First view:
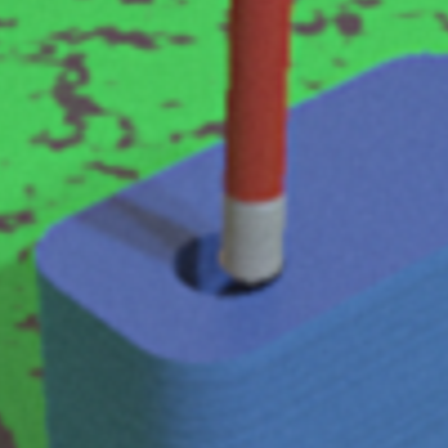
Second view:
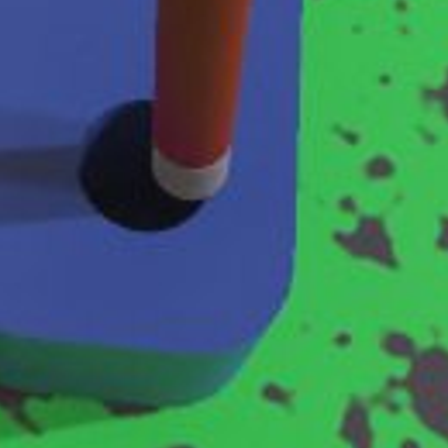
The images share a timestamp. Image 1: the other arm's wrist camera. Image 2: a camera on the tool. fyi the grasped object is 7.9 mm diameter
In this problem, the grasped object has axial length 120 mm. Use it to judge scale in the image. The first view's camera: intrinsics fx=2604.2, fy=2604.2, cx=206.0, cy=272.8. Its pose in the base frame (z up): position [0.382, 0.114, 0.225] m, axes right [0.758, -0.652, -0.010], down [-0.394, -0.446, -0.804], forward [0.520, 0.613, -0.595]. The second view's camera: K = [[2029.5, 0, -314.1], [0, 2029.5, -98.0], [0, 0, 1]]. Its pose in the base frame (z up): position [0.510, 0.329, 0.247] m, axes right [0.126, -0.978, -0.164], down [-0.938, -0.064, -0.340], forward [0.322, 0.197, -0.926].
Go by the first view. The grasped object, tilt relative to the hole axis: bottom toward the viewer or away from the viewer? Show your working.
If it were straight, the grasped object would be seen about 54° from end-on
It's seen about 58° from end-on
Its tail end leans 58 - 54 = 4° away from the viewer, so its bottom points toward the viewer
Answer: Toward

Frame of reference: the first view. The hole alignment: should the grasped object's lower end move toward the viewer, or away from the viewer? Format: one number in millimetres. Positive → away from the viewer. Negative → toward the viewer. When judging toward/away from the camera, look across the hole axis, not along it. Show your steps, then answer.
The first view: bottom at (250,269), hole at (228,263)
The second view: bottom at (189,167), hole at (145,165)
Let g be the gap along the axis, d the offset away from the first view's camera, and s the offset to the right in the first view
s ≈ 3.0 mm
In the first view it looks -0.8 mm out along the axis: 0.81 g + 0.59 d = -0.8
In the second view it looks 4.6 mm across the axis (right is positive): -0.84 d + 0.54 s = 4.6
Solving: g = 1.6 mm, d = -3.5 mm
Answer: 3.5

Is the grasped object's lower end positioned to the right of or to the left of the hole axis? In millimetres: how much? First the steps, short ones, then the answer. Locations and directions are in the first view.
Bottom at (250,269), hole at (228,263)
Gap along the axis ≈ 1.7 mm
Pushed straight in, it lands at (250,279)
Its miss has a component of 22.7 px to the right
Scale that way ≈ 7.69 px/mm
Offset = 22.7 / 7.69 = 3.0 mm
Answer: Right, 3.0 mm

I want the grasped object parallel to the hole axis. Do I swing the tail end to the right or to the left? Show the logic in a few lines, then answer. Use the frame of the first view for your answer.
Bottom at (250,269)
30 mm back along its center line: (258,61)
If it were straight, that would be at (250,72)
The difference has a component of 7.5 px to the right
At about 8.15 px/mm, that's 7.5 / 8.15 = 0.9 mm
Its tail end leans asin(0.9 / 30) = 2° that way, so its bottom points to the left
Answer: Left

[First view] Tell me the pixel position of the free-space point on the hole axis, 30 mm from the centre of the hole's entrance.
(226,68)

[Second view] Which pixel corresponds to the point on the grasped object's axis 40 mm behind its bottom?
(200,34)

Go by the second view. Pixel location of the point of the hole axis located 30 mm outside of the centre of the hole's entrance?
(159,96)

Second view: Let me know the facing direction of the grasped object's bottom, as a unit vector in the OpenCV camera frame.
[0.20, 0.41, 0.89]

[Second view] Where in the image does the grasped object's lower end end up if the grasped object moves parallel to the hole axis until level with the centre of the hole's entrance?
(188,170)

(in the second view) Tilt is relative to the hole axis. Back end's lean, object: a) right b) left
b

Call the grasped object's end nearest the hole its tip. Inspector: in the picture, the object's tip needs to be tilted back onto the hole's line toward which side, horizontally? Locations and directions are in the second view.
Left

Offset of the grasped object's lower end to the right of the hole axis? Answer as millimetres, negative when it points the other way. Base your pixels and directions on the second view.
4.6

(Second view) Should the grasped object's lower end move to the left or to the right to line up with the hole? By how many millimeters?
Left, 4.6 mm
